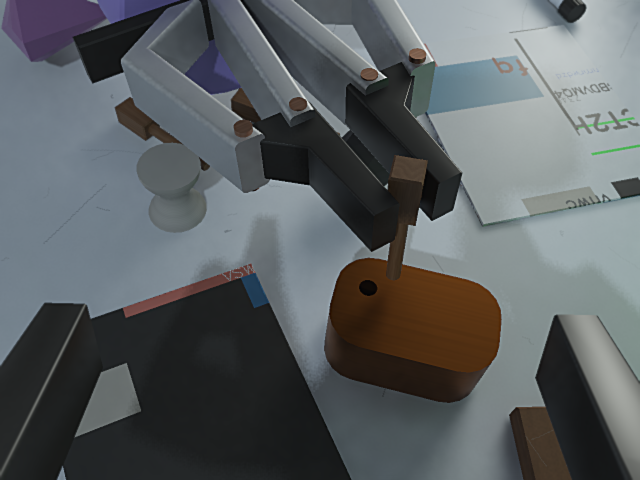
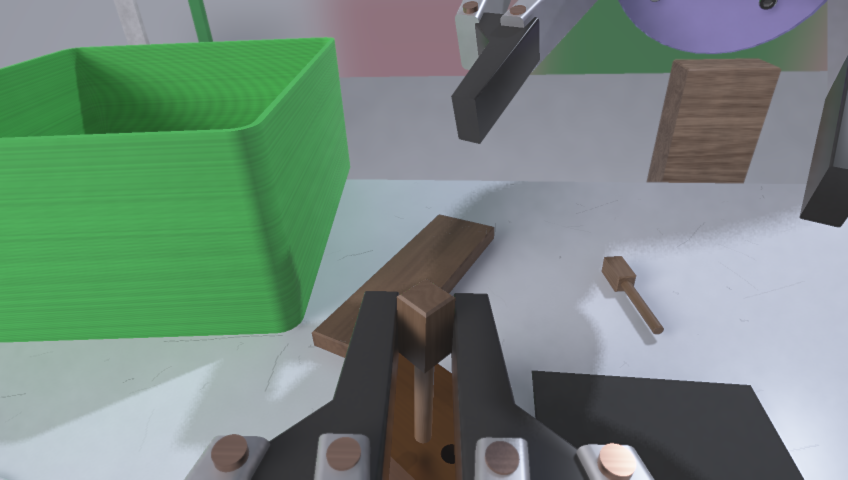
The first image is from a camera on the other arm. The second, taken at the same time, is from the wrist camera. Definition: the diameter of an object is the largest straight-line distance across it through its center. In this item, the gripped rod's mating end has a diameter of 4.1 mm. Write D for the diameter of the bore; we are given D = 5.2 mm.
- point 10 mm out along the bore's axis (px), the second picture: (451, 426)

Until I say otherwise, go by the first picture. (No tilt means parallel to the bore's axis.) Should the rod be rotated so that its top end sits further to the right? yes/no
yes

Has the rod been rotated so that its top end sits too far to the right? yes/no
no
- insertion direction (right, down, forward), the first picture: [-0.05, 0.57, 0.82]
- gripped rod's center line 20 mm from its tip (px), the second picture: (424, 380)
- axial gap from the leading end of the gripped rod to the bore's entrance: 4 mm
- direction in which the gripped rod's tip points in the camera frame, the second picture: [-0.01, 0.82, 0.57]
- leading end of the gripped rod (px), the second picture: (423, 436)
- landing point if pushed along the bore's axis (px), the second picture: (423, 447)
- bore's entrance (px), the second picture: (451, 453)
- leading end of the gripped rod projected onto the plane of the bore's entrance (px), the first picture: (390, 282)

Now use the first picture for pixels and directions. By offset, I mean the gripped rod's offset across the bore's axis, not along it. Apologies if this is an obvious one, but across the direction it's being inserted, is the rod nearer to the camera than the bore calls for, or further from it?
further
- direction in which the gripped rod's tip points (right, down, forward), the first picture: [0.02, 0.58, 0.81]
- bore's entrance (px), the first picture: (368, 287)
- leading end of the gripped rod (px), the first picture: (393, 274)
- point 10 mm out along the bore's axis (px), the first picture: (372, 269)
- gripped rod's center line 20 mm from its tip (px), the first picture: (399, 231)

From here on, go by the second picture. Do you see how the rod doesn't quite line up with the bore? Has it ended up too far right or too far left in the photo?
It's ended up too far left.

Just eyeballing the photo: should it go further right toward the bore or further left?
It should go further right.
